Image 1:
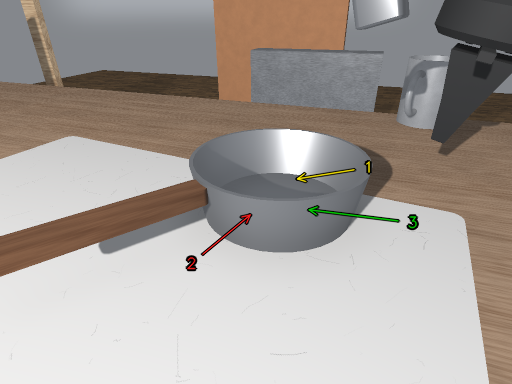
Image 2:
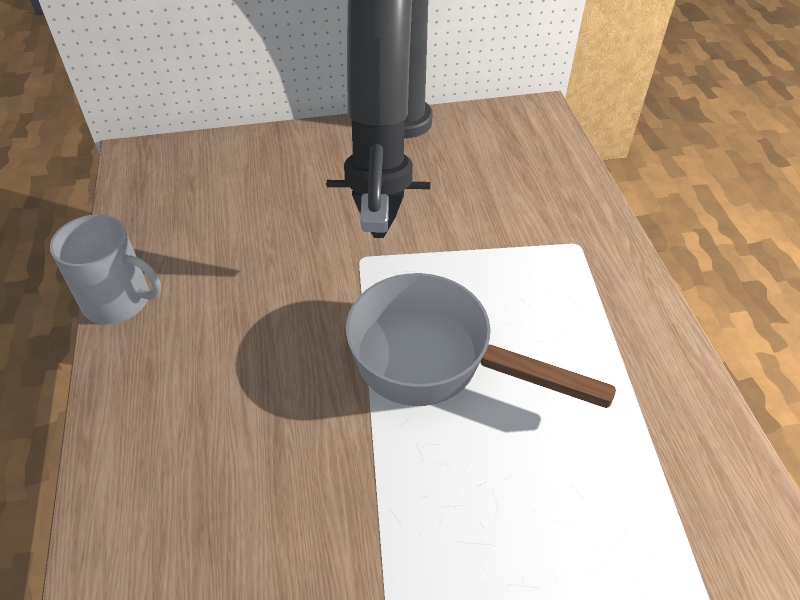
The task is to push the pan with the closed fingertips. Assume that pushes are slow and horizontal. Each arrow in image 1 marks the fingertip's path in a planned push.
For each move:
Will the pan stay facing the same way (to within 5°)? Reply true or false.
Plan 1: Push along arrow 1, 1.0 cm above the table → false
